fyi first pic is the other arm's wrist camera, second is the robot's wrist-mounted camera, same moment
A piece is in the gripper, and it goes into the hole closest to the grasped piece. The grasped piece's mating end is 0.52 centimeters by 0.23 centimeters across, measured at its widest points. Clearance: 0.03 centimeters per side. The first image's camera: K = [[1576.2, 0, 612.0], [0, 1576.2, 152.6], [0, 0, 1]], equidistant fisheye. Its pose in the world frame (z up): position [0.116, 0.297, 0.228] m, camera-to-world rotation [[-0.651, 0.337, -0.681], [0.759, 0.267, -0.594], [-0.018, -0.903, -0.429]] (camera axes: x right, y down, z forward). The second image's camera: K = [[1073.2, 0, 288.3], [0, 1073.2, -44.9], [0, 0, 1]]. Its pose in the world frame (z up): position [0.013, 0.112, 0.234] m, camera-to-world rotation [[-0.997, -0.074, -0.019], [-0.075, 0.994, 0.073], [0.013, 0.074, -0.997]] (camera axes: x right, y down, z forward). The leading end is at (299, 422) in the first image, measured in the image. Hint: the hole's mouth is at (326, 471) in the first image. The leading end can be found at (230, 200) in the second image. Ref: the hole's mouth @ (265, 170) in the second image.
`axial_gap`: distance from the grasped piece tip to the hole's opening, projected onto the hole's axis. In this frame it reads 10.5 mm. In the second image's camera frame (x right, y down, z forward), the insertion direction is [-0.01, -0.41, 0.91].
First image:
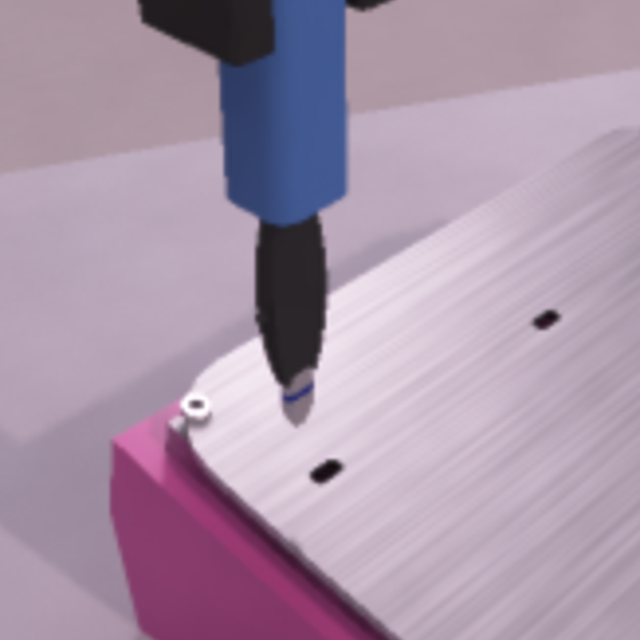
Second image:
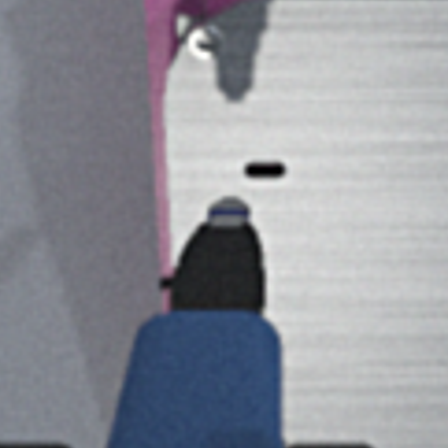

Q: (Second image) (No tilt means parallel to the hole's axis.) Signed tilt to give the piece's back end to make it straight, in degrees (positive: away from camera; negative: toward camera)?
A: +12.8°
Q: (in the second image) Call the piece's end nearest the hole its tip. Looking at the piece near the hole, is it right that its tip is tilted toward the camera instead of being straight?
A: No
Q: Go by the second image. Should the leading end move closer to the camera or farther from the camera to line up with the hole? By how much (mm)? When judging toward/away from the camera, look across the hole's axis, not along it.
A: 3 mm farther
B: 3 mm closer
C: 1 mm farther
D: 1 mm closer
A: A
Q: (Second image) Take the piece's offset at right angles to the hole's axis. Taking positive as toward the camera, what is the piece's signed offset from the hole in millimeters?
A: +3 mm
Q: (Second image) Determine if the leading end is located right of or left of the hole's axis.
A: Left
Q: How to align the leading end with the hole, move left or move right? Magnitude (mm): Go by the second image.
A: 4 mm right
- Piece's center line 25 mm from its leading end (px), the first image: (290, 270)
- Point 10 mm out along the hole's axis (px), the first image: (335, 425)
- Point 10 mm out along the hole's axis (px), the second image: (264, 218)
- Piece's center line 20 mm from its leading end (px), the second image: (220, 282)
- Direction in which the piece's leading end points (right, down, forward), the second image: [0.00, -0.19, 0.98]
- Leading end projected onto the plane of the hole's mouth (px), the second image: (233, 150)
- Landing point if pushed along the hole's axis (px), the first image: (290, 471)
